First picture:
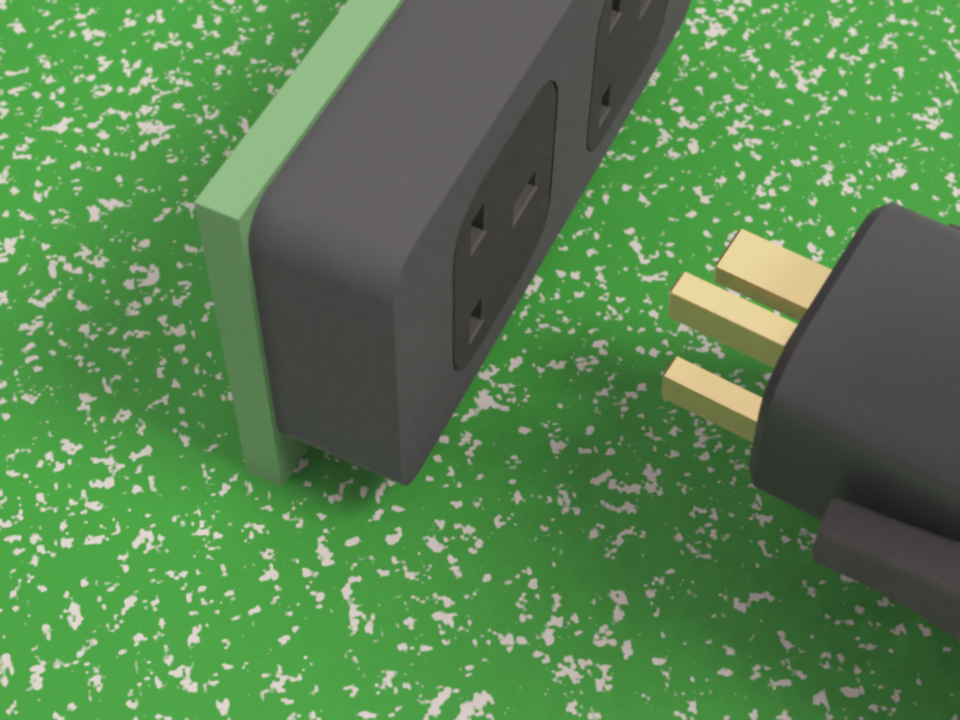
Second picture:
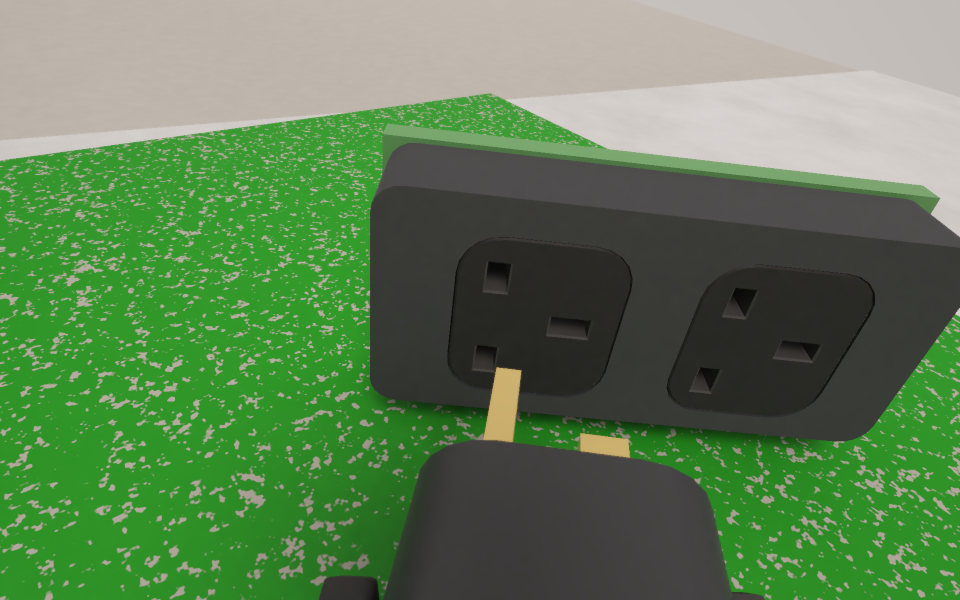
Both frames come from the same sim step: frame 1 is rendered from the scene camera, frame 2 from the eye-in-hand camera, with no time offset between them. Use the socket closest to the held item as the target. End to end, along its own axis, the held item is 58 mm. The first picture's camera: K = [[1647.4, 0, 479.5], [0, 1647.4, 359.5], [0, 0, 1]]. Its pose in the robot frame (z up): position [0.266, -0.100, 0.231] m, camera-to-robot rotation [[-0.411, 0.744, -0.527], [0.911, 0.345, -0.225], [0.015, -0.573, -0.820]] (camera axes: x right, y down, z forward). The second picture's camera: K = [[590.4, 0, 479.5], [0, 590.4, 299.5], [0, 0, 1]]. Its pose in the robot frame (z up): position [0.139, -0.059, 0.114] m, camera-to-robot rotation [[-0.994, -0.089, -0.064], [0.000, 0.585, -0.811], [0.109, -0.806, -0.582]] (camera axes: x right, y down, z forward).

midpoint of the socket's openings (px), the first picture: [505, 230]
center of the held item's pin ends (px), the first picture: [701, 289]
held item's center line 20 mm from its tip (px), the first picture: [824, 347]
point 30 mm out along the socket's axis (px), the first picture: [689, 299]
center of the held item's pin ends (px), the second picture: [558, 436]
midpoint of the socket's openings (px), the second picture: [534, 325]
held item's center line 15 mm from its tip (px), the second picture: [555, 509]
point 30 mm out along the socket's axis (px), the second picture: [543, 431]
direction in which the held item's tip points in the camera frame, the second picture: [0.14, -0.54, 0.83]
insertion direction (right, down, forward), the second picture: [0.02, -0.58, 0.81]
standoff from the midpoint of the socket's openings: 31 mm
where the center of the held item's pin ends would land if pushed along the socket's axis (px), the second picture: [546, 326]
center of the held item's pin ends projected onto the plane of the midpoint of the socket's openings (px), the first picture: [512, 218]

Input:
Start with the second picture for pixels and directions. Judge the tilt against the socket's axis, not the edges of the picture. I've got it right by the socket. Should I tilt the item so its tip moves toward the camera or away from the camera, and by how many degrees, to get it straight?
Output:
Tip toward the camera, 3°

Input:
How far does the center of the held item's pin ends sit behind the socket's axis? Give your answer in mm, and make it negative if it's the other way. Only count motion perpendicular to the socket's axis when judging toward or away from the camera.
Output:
+1

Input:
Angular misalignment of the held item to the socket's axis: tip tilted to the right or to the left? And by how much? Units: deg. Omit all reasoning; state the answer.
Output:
right, 6°

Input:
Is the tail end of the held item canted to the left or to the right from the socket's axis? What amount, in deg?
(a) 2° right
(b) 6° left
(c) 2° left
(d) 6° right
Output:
b

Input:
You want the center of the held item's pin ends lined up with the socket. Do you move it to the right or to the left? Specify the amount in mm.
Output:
left, 2 mm

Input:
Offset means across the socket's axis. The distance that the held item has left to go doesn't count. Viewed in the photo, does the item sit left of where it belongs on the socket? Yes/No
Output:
No

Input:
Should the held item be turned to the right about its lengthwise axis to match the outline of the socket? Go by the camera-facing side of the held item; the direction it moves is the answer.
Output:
yes
